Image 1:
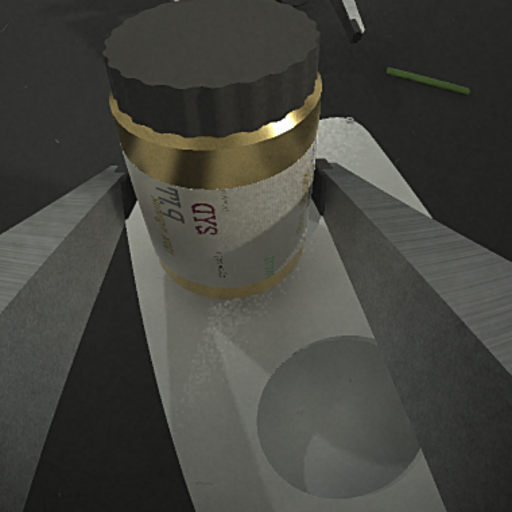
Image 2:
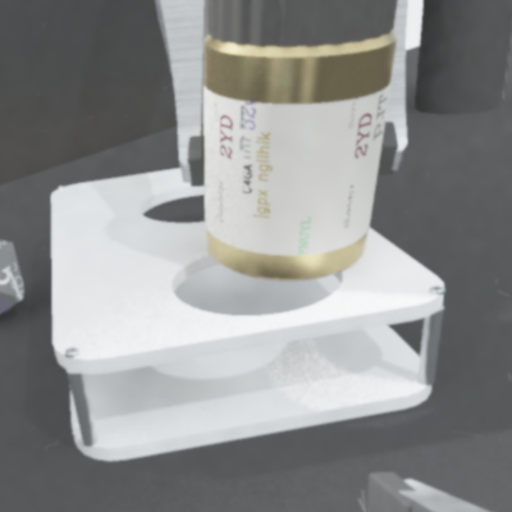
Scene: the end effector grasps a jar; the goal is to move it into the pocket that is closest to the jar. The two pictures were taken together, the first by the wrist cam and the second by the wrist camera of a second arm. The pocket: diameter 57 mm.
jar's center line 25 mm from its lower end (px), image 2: (288, 177)
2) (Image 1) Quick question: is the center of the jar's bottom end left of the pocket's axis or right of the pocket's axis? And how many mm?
8.4 mm left
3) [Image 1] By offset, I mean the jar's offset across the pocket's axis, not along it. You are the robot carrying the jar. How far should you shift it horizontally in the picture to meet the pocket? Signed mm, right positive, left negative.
+8.4 mm
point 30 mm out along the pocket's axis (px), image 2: (252, 189)
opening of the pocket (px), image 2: (255, 277)
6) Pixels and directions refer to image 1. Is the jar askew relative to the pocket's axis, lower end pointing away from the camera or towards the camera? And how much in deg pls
4° towards
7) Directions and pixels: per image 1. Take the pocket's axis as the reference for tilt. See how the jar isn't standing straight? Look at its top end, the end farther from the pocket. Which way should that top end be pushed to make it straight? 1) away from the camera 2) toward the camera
2
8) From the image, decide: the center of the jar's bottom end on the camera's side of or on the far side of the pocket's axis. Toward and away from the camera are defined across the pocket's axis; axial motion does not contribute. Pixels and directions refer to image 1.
camera's side
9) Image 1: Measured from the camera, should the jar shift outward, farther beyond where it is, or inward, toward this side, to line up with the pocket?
Outward
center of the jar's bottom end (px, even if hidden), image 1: (229, 235)
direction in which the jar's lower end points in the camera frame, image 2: [0.05, 0.81, 0.59]
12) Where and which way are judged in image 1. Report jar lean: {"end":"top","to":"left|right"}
{"end":"top","to":"left"}
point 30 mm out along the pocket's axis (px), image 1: (258, 148)
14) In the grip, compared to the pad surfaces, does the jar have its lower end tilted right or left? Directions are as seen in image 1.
right
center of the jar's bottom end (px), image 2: (283, 246)
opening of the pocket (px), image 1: (253, 199)
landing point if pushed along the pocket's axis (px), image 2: (283, 254)
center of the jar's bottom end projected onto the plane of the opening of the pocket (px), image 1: (229, 239)
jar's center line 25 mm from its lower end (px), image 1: (224, 190)
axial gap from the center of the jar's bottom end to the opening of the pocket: 2.9 mm
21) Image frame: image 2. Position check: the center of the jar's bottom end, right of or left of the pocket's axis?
right
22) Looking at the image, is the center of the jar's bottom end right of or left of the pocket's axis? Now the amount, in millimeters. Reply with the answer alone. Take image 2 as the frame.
9.9 mm right
